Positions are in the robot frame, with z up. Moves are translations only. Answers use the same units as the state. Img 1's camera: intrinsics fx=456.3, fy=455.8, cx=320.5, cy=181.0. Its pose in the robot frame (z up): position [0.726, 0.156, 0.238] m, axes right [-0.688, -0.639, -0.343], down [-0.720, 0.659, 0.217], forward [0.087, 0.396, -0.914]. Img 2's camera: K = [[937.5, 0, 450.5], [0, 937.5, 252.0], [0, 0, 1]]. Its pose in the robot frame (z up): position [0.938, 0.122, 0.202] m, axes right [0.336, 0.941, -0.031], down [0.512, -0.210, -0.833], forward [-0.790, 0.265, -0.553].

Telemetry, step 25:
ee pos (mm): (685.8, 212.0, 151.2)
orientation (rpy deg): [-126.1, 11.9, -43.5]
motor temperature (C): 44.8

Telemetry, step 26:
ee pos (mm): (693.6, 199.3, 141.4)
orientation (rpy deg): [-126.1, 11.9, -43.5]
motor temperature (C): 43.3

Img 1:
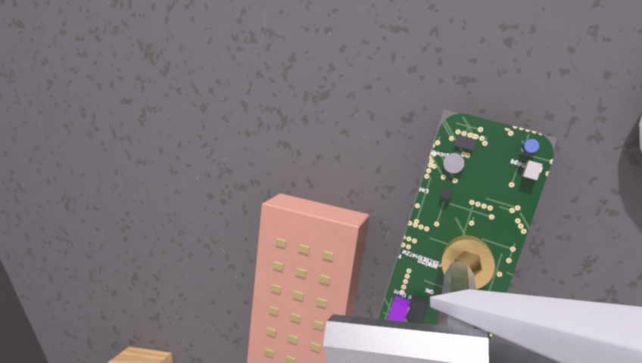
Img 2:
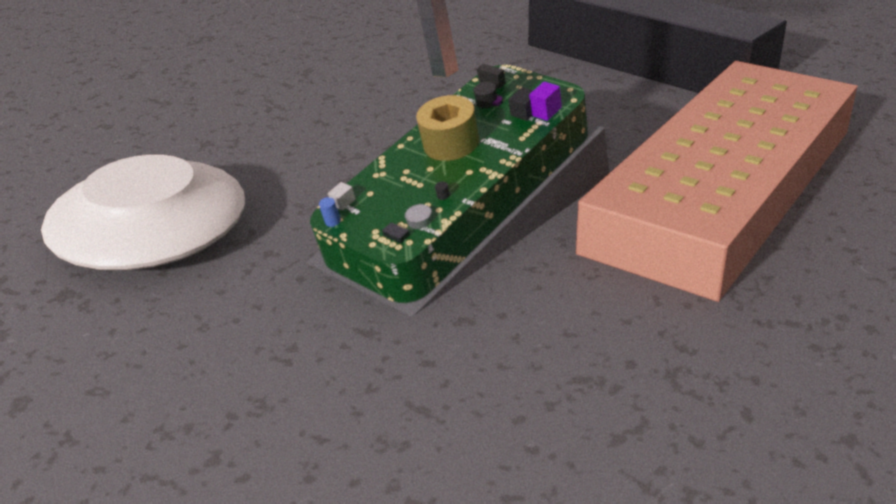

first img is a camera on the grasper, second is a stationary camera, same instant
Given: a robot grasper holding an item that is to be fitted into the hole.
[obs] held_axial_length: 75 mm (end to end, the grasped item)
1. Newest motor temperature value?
43.3 C
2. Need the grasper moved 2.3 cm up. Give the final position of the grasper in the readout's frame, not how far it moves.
(693.6, 199.3, 164.4)
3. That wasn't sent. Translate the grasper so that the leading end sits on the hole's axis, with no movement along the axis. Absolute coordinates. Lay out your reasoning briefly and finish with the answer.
Now at (693.6, 199.3, 141.4)
Move by (-1.9, -2.2, -0.2)
x: 693.6 - 1.9 = 691.7
y: 199.3 - 2.2 = 197.1
z: 141.4 - 0.2 = 141.2
Answer: (691.7, 197.1, 141.2)
